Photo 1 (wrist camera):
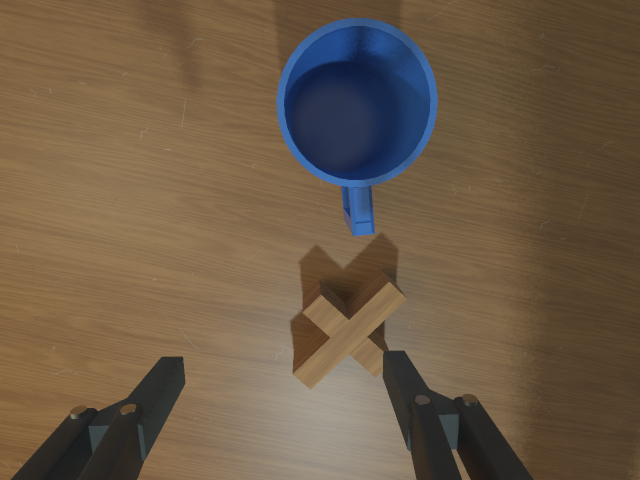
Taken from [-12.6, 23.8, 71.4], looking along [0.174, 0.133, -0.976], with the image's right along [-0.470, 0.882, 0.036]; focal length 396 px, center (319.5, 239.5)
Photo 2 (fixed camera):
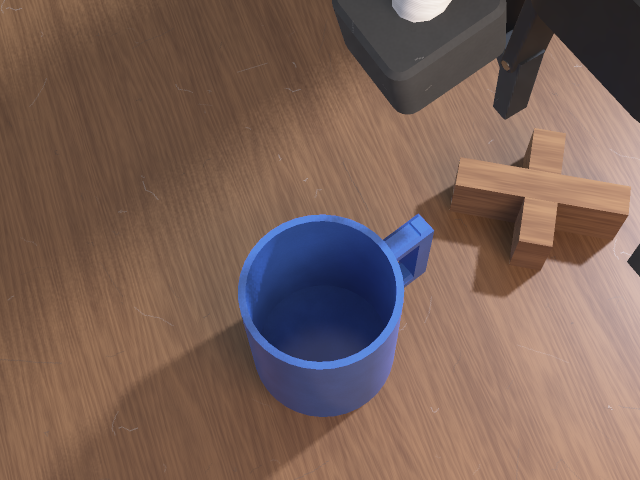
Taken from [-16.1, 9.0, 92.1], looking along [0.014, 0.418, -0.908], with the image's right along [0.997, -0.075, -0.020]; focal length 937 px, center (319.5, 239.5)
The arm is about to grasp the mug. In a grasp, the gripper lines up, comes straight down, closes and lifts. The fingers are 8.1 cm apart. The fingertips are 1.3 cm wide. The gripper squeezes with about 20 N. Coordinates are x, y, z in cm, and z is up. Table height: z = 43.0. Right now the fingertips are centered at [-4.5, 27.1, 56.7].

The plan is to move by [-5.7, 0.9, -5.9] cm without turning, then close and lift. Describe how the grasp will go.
The fingers miss it, and close on air.

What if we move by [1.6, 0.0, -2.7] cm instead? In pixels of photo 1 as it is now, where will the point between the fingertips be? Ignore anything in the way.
[272, 365]

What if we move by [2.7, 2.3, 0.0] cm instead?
[304, 441]

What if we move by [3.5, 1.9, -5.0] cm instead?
[291, 384]

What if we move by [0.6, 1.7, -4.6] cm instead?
[313, 343]
